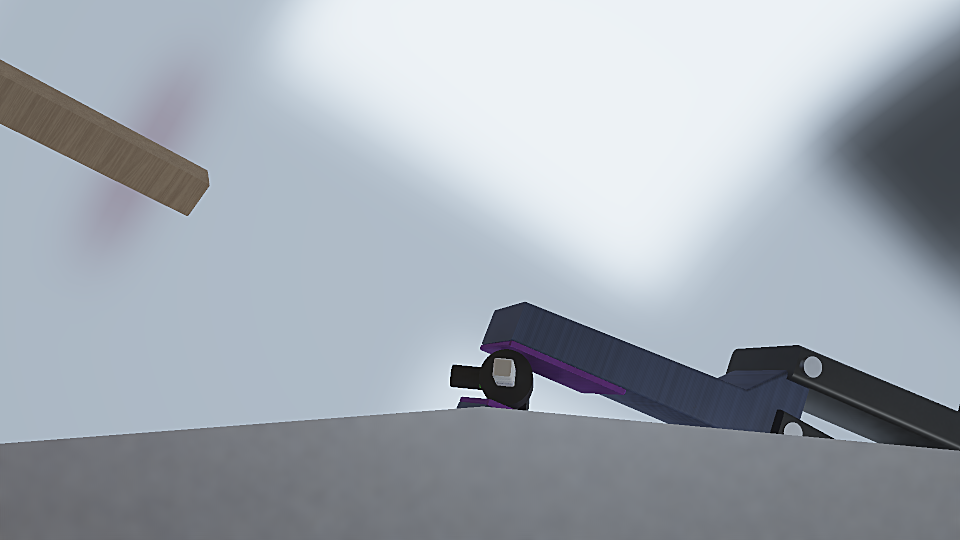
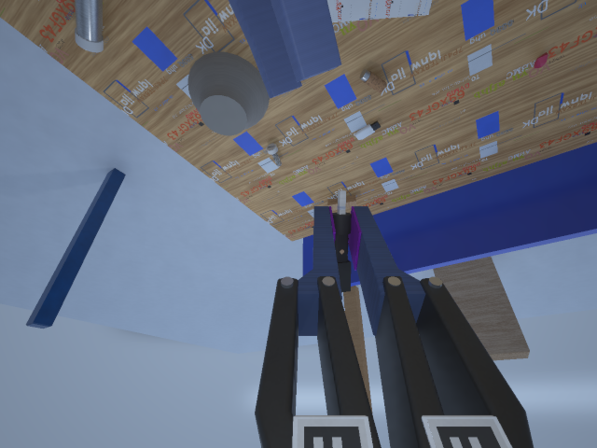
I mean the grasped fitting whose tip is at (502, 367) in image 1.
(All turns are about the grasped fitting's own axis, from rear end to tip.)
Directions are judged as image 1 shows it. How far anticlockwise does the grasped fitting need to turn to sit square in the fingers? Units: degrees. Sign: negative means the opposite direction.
-15

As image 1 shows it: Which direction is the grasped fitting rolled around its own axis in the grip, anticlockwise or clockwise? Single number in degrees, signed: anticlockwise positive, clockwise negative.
+15

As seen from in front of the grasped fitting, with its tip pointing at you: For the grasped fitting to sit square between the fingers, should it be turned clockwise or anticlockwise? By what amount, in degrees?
Clockwise, 15°
